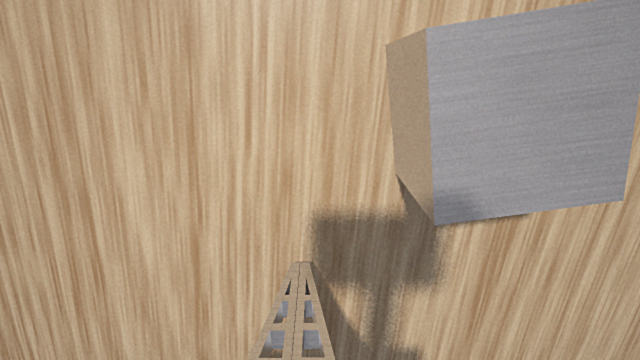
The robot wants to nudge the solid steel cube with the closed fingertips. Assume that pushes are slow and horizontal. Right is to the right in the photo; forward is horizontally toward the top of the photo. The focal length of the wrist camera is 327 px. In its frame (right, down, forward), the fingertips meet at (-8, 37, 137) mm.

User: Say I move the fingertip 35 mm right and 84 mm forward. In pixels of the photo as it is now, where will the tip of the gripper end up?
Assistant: (401, 53)

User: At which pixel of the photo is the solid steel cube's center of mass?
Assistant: (484, 109)

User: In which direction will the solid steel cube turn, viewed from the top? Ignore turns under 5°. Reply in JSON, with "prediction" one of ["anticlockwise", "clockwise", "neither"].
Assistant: {"prediction": "clockwise"}

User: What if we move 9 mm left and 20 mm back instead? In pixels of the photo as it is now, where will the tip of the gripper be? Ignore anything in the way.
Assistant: (280, 309)

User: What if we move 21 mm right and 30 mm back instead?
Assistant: (349, 327)

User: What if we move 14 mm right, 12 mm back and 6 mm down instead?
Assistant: (332, 285)
